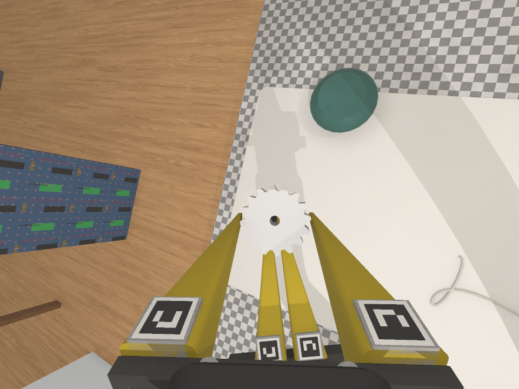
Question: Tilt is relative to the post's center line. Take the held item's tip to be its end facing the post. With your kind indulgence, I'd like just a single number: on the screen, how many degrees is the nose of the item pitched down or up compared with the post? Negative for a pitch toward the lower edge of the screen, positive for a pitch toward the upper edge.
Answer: +5.4°
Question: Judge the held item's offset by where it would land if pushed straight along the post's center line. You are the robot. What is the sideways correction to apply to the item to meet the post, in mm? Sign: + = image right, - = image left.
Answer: -2.0 mm
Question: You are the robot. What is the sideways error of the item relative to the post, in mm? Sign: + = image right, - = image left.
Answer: +2.0 mm
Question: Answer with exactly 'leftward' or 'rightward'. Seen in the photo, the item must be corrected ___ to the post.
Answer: leftward
